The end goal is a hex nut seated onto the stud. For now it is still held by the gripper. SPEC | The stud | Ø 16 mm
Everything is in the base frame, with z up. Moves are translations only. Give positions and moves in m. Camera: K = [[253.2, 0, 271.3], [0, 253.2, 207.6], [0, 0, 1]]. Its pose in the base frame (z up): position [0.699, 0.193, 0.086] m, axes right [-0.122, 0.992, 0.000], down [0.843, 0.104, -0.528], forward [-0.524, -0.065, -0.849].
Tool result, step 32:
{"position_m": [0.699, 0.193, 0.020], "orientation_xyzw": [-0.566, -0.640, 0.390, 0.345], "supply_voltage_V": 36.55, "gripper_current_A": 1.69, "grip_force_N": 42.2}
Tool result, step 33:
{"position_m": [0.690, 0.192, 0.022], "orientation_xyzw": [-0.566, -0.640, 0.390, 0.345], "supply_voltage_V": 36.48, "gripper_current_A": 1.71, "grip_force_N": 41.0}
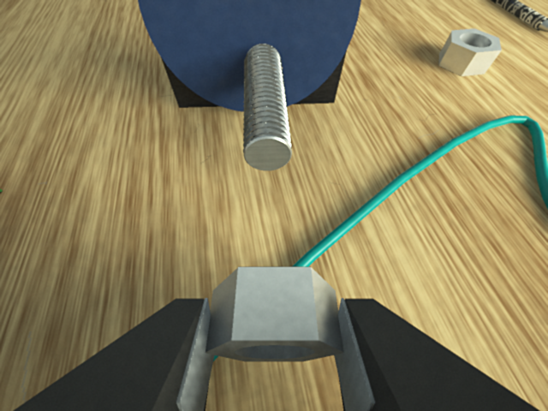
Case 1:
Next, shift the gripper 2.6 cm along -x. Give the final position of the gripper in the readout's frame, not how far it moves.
[0.664, 0.192, 0.022]
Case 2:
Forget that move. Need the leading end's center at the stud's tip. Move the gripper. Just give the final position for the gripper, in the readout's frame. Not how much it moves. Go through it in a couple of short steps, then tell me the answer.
Now at [0.690, 0.192, 0.022]
Move by [-0.040, -0.007, 0.003]
x: 0.690 - 0.040 = 0.650
y: 0.192 - 0.007 = 0.185
z: 0.022 + 0.003 = 0.025
Answer: [0.650, 0.185, 0.025]
